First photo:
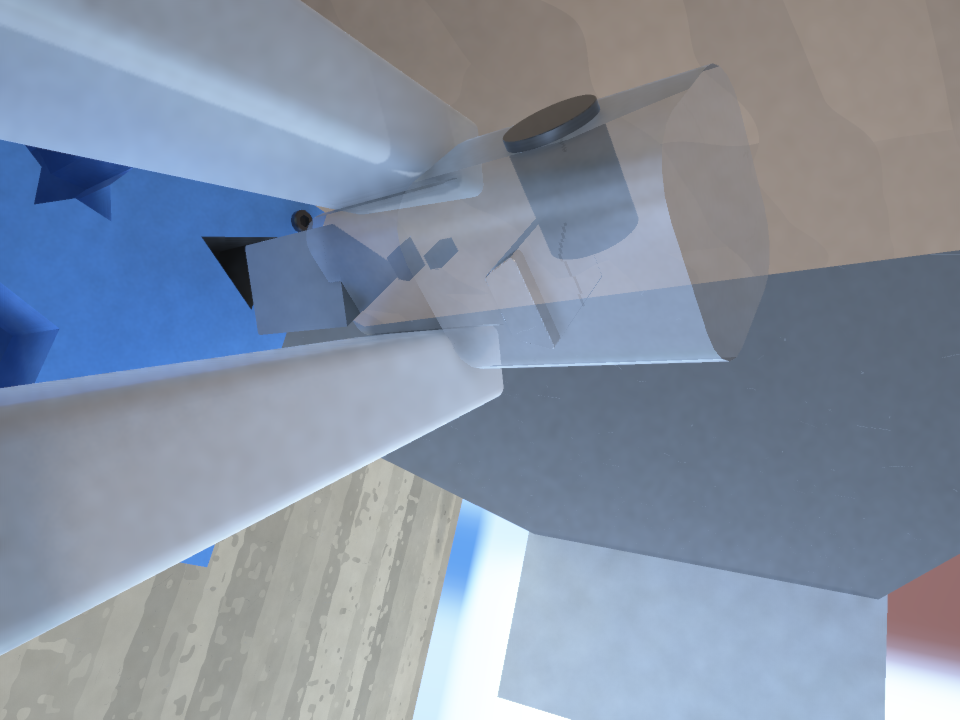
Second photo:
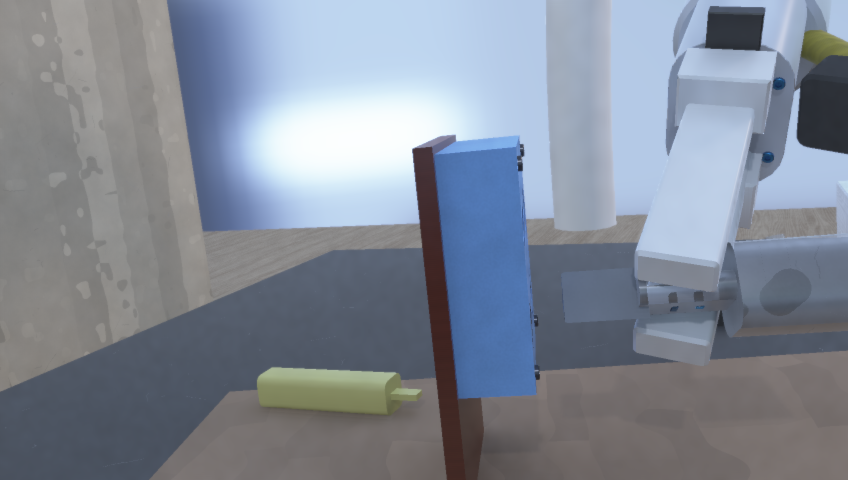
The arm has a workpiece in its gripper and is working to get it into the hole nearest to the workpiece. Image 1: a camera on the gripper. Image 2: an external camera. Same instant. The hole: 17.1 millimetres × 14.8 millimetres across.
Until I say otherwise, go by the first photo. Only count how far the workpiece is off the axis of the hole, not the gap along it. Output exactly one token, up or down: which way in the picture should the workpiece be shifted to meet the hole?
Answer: up
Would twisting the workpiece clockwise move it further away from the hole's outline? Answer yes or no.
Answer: Yes
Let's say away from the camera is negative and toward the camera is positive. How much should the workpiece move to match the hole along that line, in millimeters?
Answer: -2.4 mm
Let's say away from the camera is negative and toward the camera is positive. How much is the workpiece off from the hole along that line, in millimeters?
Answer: +2.4 mm
